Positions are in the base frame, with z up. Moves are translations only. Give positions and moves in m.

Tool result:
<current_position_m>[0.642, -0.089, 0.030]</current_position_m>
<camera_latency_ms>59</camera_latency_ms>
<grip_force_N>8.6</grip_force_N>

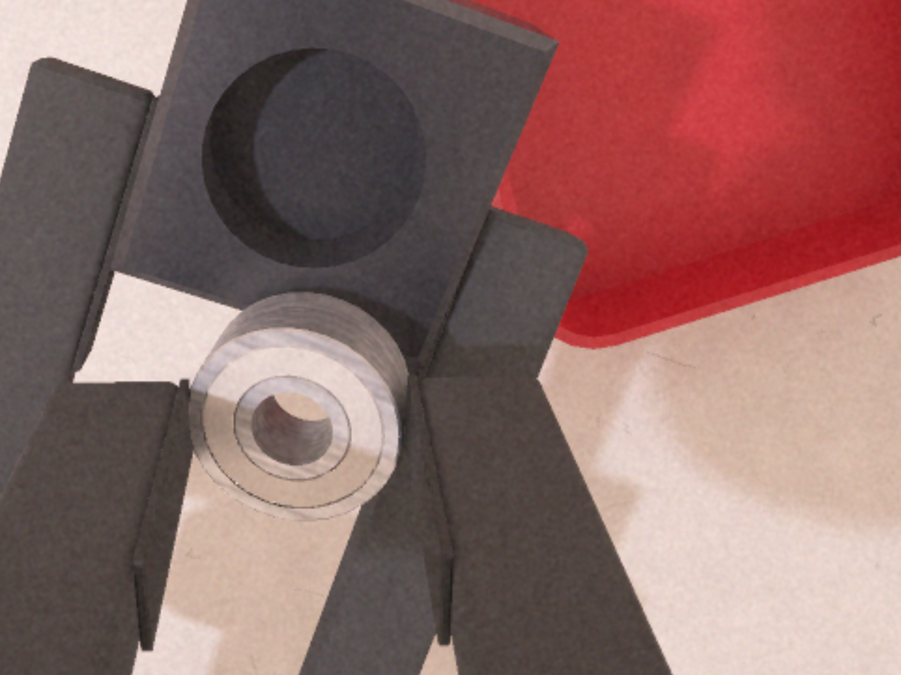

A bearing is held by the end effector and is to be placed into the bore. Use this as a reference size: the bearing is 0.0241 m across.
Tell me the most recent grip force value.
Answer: 8.6 N

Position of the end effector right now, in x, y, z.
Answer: [0.642, -0.089, 0.030]
